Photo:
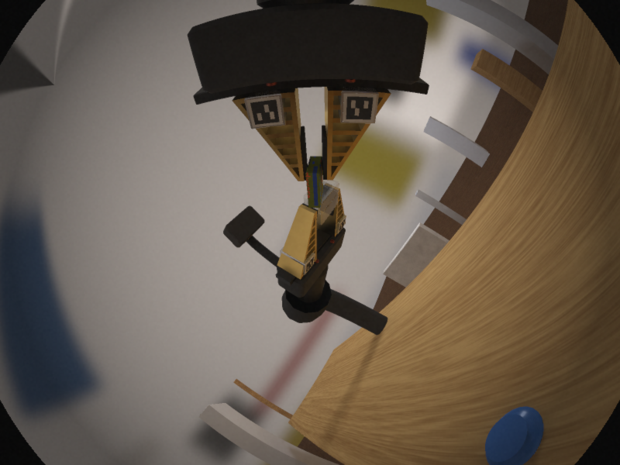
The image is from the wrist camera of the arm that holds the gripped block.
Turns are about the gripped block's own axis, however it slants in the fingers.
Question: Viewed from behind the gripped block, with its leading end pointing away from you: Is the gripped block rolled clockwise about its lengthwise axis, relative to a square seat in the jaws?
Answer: yes
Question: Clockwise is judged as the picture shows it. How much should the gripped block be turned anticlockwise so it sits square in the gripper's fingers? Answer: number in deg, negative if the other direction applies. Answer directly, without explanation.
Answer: 7
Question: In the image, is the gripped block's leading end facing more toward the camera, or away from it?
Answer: away
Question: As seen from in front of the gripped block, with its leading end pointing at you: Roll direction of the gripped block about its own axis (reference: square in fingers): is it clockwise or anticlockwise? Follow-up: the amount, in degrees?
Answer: anticlockwise, 7°
